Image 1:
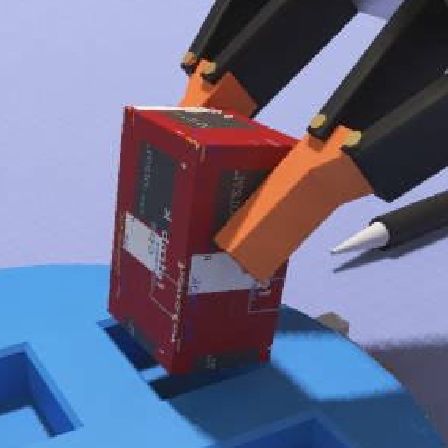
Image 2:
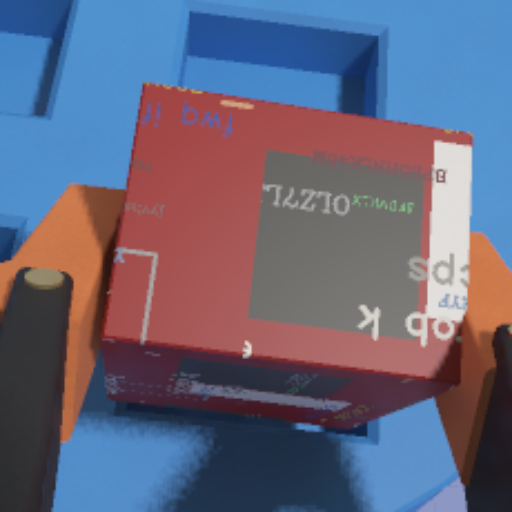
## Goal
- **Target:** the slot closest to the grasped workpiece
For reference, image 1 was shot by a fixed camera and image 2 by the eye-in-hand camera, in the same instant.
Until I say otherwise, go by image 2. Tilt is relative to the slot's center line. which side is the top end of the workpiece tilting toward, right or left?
right
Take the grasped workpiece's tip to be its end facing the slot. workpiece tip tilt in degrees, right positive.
-4.6
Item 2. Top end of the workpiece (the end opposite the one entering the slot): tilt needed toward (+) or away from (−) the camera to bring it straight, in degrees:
-9.9°
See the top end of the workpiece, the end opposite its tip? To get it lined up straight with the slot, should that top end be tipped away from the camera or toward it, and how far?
Away from the camera, 9.9 degrees.
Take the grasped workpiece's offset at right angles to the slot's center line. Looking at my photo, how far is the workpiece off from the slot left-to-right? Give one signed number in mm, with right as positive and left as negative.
-3.6 mm
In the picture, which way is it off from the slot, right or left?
left
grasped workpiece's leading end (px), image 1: (185, 336)
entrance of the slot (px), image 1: (179, 342)
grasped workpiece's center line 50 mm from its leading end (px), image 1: (205, 186)
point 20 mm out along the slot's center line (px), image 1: (178, 290)
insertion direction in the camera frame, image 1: [0.02, 0.81, 0.59]
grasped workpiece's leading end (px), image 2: (240, 324)
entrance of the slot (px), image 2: (256, 333)
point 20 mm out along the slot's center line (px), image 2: (266, 294)
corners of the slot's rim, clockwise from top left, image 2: (152, 240), (373, 266), (369, 434), (125, 407)
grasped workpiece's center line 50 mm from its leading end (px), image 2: (278, 262)
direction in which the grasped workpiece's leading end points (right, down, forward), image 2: [-0.14, 0.33, 0.93]
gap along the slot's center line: 4.7 mm
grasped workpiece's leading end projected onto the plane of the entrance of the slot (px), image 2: (238, 332)
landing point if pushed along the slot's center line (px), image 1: (185, 347)
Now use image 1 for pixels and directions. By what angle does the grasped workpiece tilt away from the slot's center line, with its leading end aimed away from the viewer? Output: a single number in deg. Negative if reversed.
-7.8
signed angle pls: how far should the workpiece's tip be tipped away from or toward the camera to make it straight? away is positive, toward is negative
+7.8°
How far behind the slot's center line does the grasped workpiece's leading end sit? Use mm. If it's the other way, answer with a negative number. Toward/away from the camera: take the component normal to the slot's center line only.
-3.1
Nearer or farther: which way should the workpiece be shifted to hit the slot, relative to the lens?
Farther
